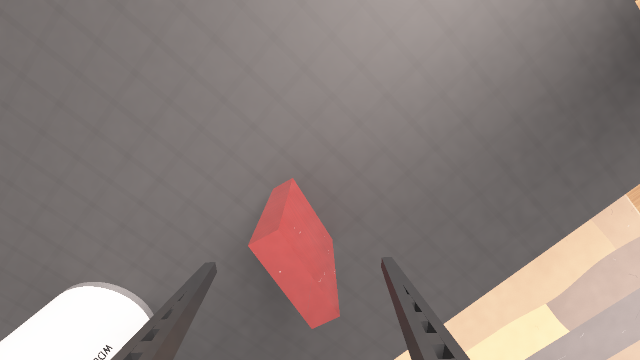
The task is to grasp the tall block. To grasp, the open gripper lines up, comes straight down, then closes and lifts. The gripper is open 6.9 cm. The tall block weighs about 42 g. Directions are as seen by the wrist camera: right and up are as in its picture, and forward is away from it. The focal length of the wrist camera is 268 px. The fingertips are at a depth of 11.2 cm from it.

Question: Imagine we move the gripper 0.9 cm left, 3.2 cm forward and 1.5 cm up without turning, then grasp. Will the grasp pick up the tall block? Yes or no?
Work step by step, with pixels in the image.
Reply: Open fingertips: [223, 220] and [351, 216]
Their height above the table: 2.7 cm
Way in: clear.
The fingers overlap it by 3.7 cm from their tips.
Width at the pads: 2.0 cm
Once gripped, the pads press on it head-on.
Weight: about 42 g
Center of mass: [300, 241], 1.3 cm horizontally from the middle of where it's gripped
The pads can hold that.
Answer: Yes
